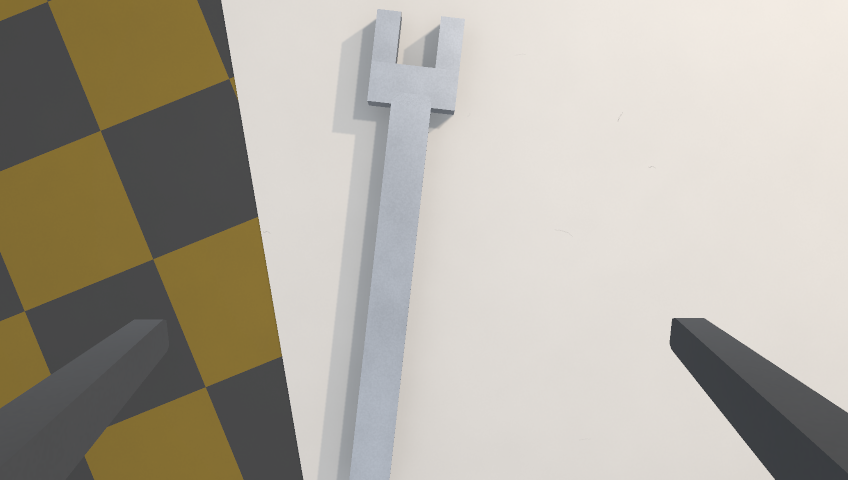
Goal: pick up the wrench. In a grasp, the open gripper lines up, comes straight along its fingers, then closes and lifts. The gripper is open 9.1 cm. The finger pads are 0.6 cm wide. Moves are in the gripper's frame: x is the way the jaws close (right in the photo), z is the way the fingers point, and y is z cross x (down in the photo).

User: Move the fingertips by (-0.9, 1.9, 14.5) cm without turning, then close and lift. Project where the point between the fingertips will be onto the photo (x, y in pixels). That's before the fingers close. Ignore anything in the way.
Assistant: (398, 230)

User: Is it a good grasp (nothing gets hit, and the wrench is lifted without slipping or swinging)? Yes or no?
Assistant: Yes
